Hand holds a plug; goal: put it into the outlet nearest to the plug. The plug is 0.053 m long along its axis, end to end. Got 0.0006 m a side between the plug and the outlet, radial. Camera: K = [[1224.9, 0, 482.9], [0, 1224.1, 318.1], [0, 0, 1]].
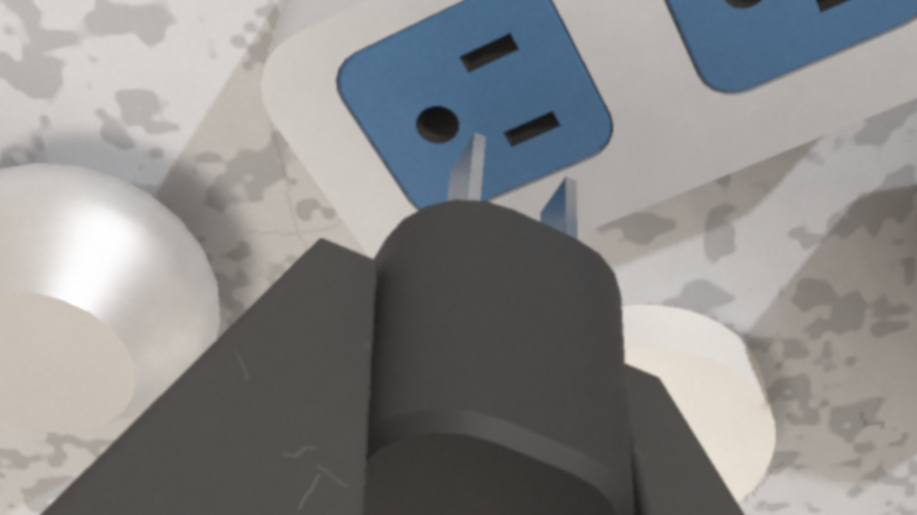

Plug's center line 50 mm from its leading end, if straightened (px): (495, 503)
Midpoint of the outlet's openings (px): (476, 107)
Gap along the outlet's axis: 16 mm
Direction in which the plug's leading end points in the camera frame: [0.05, -0.65, 0.75]

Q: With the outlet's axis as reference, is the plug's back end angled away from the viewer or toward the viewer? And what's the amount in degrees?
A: Away, 1 degree

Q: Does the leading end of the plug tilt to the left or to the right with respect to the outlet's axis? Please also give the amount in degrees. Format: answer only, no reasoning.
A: Right, 3 degrees

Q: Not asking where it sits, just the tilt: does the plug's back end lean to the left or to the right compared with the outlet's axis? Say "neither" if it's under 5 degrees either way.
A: neither
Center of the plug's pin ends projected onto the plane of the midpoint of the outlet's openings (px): (493, 138)

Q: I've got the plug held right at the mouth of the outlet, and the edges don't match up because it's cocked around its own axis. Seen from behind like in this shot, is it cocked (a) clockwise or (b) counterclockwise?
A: b

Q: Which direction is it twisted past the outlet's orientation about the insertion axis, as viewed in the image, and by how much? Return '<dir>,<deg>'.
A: counterclockwise,35

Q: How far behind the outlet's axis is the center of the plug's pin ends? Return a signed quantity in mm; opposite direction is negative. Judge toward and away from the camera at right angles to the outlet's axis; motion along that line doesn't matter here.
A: 5

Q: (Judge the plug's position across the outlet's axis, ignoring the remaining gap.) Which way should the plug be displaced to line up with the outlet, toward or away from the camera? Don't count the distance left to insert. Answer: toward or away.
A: toward
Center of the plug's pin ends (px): (494, 203)
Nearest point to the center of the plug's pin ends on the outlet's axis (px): (475, 171)
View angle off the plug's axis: 36 degrees
